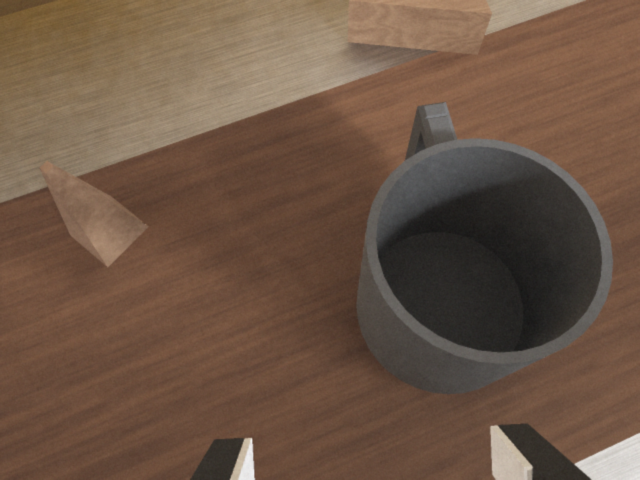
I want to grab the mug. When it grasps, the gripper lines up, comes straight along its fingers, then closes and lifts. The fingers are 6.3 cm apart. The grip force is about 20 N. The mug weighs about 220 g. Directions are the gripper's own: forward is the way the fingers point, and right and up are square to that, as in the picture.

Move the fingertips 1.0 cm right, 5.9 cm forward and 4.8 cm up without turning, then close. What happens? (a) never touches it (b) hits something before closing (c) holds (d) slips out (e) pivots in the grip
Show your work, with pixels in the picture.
Open fingertips: [293, 262] and [460, 253]
Their height above the table: 6.5 cm
Way in: clear.
The fingers overlap it by 2.3 cm from their tips.
Width at the pads: 0.5 cm
Once gripped, the pads press on it about 10° from head-on.
Weight: about 220 g
Center of mass: [453, 271]
The pads can hold that.
Answer: c
